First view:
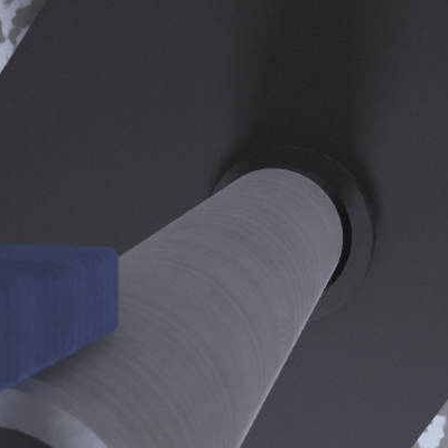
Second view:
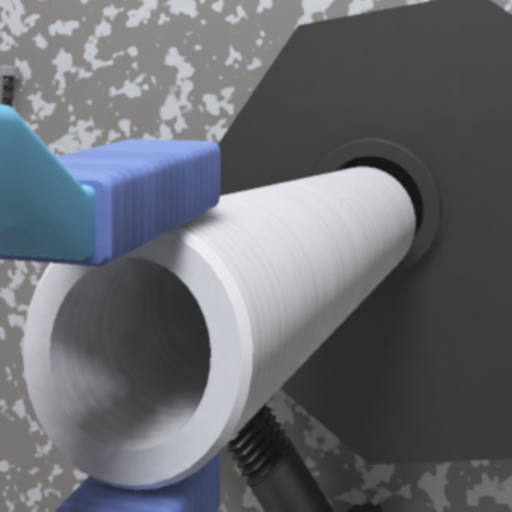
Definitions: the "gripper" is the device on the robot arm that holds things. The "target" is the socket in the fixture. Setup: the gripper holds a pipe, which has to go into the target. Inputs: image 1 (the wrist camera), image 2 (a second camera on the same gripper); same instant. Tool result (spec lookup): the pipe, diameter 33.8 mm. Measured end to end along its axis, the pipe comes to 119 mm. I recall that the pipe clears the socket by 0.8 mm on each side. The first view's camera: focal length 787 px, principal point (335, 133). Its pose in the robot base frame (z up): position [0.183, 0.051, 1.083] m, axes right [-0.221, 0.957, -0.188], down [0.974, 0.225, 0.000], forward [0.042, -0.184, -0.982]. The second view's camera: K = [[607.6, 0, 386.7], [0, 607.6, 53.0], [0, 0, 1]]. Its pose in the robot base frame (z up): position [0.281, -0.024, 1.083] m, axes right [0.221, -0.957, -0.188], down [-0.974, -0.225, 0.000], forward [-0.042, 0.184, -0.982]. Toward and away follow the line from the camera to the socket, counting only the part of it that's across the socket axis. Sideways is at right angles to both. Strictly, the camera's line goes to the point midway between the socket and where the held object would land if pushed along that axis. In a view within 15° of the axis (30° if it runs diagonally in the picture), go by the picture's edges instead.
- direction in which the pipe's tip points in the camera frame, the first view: [0.16, -0.13, 0.98]
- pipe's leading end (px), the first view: (275, 235)
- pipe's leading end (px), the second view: (362, 221)
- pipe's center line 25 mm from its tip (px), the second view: (339, 233)
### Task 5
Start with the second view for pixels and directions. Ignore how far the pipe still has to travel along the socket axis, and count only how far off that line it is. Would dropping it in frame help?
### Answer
No
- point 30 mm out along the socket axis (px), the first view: (251, 252)
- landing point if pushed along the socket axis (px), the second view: (370, 212)
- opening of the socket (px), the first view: (285, 235)
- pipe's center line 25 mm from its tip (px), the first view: (248, 264)
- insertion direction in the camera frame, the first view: [0.19, 0.00, 0.98]
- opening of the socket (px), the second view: (371, 208)
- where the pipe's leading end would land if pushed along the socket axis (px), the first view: (286, 230)
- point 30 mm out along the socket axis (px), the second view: (349, 234)
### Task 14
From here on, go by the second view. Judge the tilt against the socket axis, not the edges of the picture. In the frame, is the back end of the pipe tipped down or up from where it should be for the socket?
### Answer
up
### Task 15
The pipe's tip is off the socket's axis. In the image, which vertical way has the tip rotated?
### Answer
Down
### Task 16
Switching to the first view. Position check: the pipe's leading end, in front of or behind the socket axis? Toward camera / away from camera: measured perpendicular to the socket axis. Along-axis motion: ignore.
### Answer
in front
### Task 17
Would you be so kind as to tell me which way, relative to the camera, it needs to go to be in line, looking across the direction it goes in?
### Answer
Away from the camera
